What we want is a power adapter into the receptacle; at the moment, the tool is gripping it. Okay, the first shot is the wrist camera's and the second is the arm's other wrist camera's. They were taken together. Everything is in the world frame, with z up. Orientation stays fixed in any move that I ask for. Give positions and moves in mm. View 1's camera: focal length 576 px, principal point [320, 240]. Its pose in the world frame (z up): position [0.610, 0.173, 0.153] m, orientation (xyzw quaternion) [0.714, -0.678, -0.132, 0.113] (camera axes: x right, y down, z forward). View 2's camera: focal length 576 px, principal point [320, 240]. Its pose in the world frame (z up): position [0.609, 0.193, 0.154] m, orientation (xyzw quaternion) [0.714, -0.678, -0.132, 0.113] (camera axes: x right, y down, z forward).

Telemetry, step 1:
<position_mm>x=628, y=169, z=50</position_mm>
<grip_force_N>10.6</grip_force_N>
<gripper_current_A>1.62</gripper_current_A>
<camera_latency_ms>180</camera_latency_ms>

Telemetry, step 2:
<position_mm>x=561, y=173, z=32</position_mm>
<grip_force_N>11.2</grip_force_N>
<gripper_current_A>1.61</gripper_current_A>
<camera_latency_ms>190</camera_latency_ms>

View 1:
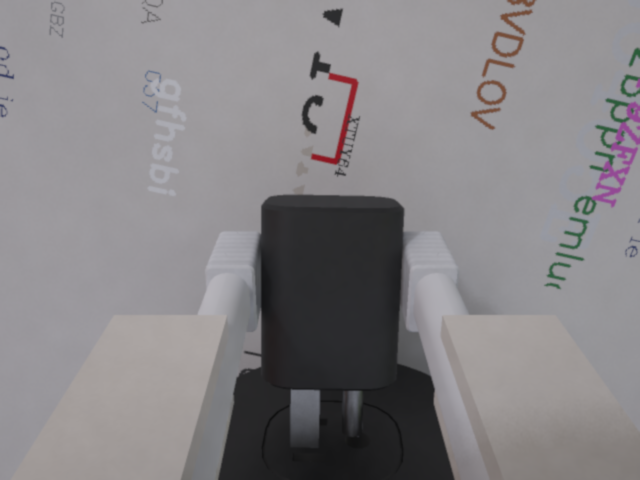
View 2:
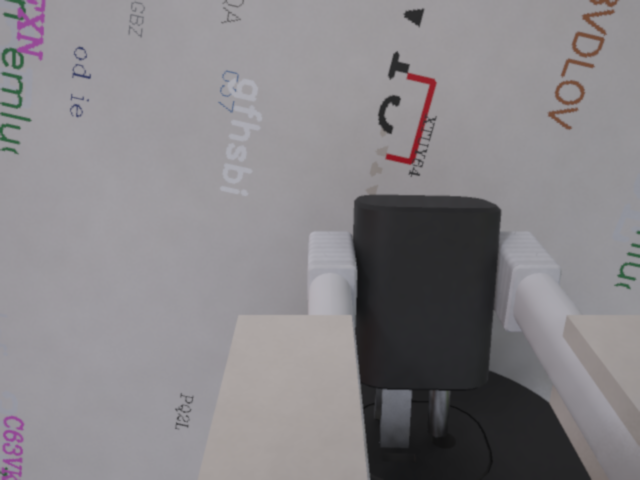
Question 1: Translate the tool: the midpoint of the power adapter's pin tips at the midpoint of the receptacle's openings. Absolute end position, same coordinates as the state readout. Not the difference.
x=560, y=172, z=33
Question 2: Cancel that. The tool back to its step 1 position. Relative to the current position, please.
x=67, y=-4, z=18
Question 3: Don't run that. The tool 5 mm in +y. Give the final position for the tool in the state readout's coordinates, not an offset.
x=561, y=178, z=32
